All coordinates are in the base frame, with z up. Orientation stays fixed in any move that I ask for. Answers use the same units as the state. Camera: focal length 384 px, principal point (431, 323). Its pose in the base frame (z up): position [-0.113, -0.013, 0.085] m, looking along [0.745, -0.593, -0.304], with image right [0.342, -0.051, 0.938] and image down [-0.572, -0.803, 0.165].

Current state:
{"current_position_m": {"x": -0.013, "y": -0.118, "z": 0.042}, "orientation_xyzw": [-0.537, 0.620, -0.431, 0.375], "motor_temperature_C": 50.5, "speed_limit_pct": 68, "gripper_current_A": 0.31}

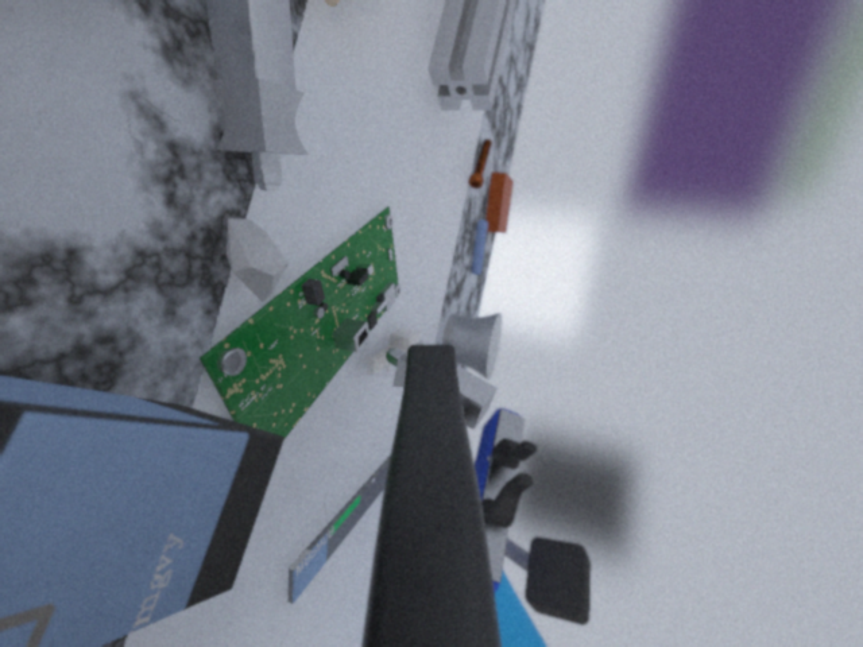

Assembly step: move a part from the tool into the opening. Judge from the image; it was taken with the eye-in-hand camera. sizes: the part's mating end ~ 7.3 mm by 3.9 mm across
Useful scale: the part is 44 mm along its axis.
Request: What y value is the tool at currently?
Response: -0.118 m
